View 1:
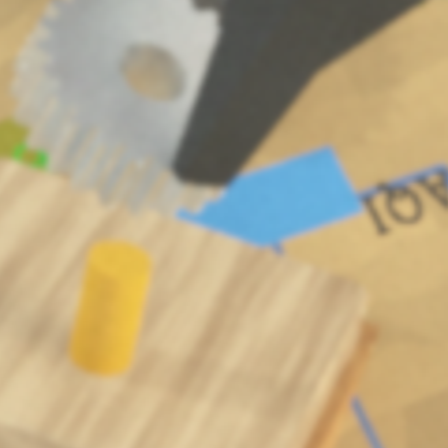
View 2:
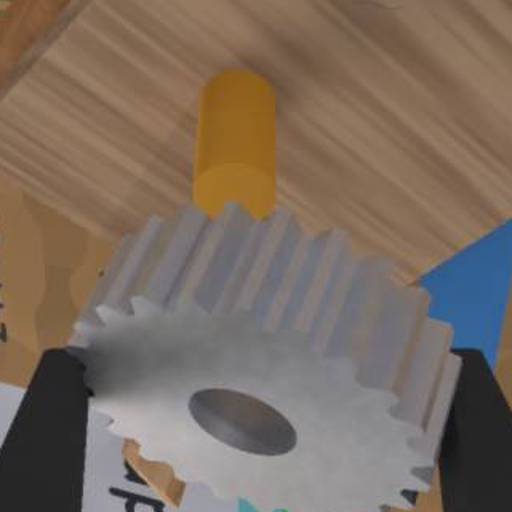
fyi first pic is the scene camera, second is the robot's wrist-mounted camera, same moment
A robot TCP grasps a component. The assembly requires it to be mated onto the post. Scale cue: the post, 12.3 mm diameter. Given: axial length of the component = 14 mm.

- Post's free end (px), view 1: (120, 259)
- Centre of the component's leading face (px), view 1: (124, 119)
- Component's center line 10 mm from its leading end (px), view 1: (145, 86)
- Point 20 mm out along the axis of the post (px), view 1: (138, 172)
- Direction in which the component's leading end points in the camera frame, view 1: [-0.36, 0.67, 0.65]
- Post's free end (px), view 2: (234, 195)
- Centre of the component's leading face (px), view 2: (279, 331)
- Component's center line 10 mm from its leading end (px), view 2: (253, 394)
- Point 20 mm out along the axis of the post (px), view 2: (230, 294)
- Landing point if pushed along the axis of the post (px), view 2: (278, 188)
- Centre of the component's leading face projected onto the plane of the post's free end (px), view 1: (99, 239)
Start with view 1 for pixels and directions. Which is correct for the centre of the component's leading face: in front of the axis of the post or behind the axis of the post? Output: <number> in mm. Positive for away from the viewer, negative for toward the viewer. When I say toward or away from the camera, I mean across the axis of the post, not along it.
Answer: +4.9
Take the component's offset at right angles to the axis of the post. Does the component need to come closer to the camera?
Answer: Yes.
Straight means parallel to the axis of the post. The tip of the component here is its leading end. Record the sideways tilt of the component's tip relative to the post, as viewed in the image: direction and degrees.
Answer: Left, 14.1°
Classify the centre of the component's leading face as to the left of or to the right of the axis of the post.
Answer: Left
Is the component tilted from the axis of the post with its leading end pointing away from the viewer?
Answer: Yes
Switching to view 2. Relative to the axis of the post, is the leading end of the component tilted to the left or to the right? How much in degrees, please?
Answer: 18.7° right
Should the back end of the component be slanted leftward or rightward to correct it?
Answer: It should be slanted rightward.
